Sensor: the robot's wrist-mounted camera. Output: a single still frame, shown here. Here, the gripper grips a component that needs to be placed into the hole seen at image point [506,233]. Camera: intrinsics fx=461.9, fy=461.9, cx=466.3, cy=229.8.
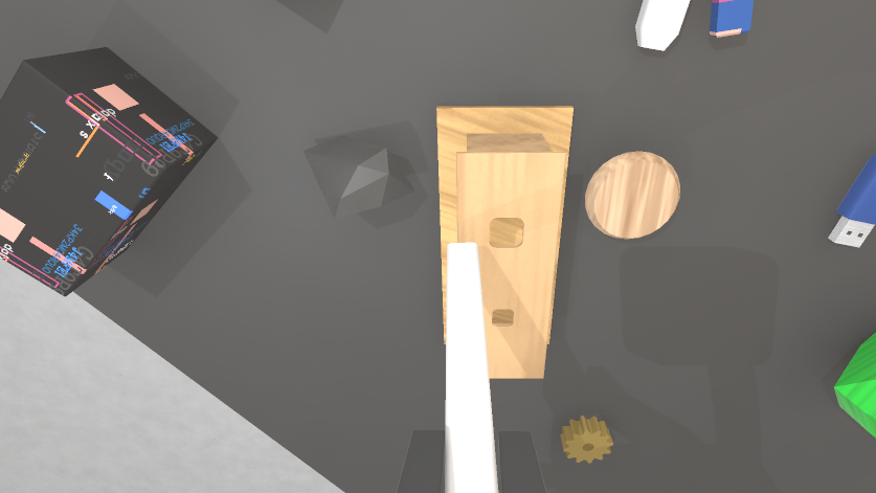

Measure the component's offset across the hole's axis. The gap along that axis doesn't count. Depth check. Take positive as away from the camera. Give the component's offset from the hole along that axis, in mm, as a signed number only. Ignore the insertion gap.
+2

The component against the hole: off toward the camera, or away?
away

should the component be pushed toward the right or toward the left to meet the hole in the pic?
toward the right

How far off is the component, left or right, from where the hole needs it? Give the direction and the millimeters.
16 mm left

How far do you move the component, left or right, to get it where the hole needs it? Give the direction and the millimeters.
16 mm right

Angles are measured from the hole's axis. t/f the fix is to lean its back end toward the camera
true
